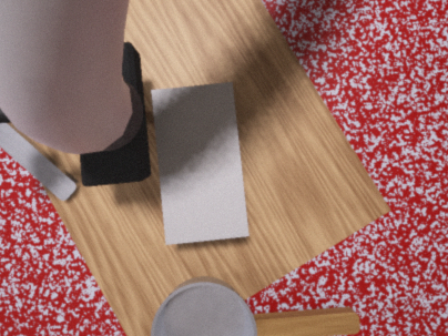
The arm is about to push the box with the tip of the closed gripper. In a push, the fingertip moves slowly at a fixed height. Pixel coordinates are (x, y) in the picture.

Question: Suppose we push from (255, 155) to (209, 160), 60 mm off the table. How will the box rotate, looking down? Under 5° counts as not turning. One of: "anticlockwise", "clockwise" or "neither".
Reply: neither
